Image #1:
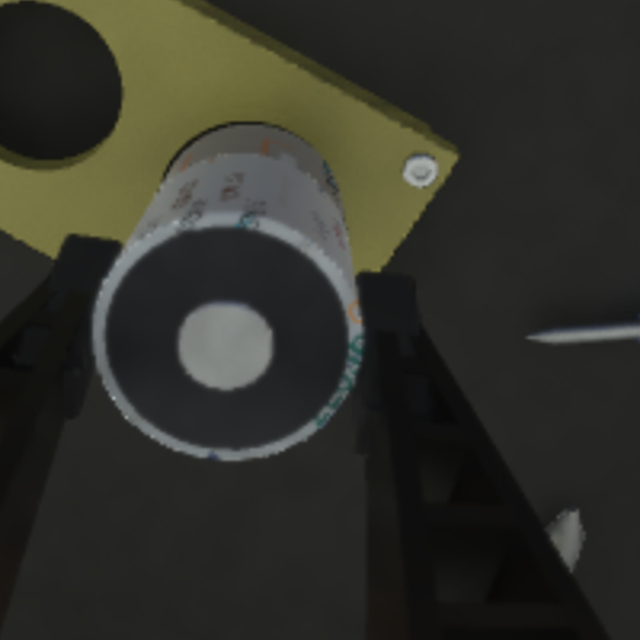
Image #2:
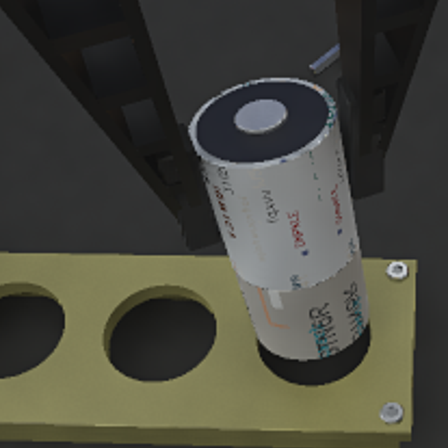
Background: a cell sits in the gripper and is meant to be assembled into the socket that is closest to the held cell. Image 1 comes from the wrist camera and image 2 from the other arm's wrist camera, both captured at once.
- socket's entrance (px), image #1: x=247, y=204
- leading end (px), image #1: x=250, y=214
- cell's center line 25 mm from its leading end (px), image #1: x=242, y=255
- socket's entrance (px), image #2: x=313, y=335
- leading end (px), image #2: x=311, y=316
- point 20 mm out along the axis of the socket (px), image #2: x=306, y=294
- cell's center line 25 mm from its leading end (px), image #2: x=294, y=247
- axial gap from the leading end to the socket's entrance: 7 mm
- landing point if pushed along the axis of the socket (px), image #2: x=314, y=330
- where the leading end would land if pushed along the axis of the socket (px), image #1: x=252, y=197
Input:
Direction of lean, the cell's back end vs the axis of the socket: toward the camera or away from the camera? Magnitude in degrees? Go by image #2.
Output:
11° away
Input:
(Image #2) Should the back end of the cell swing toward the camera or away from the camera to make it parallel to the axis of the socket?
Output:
toward
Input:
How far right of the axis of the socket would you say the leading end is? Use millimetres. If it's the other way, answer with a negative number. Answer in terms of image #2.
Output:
0
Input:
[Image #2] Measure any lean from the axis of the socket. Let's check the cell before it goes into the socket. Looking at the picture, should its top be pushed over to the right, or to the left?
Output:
Right
